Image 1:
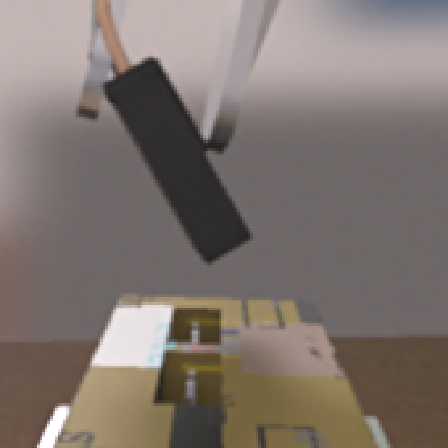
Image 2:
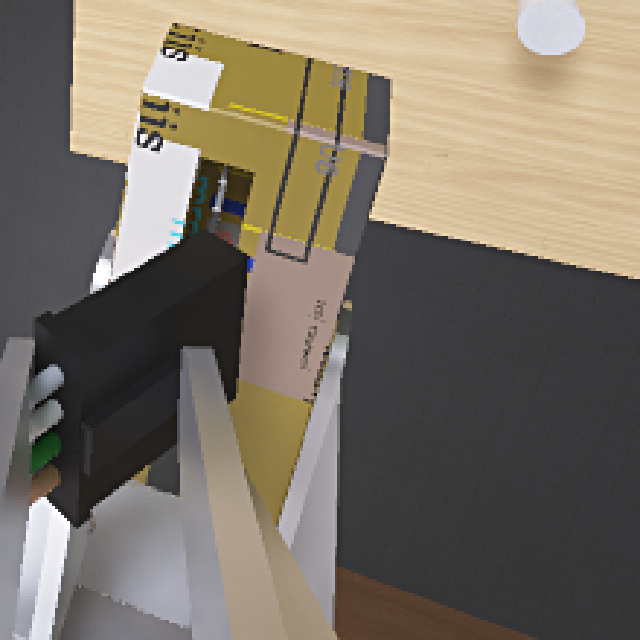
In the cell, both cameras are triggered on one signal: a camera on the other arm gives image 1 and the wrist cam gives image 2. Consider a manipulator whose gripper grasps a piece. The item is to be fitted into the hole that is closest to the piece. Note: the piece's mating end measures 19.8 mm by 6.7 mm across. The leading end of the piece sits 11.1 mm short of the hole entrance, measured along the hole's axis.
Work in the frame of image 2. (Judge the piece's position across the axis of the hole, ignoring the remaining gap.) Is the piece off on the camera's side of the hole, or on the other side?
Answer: the other side

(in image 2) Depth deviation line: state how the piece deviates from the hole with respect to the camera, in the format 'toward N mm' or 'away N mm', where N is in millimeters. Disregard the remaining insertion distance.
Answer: away 2.1 mm
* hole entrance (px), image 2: (212, 229)
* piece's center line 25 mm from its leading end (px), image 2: (61, 420)
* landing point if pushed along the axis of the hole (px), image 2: (235, 251)
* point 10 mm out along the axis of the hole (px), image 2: (197, 282)
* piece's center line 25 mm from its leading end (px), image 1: (128, 80)

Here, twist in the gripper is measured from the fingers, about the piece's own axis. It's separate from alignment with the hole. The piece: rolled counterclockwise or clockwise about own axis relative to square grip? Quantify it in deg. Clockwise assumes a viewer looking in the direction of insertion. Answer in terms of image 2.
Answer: clockwise, 2 deg
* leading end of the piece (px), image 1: (221, 243)

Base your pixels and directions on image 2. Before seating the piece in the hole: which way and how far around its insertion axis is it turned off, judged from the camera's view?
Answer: counterclockwise 7°

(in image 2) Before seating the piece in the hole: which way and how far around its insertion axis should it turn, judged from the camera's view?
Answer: clockwise 7°
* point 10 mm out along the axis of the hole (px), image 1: (195, 248)
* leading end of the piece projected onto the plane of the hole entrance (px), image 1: (220, 329)
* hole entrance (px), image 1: (195, 324)
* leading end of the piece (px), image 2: (221, 312)
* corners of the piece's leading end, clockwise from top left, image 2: (205, 226), (251, 254), (237, 397), (193, 364)

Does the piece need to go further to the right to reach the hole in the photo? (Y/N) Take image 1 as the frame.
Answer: N

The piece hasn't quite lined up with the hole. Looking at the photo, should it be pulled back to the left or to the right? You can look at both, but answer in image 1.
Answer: It should be pulled back to the left.
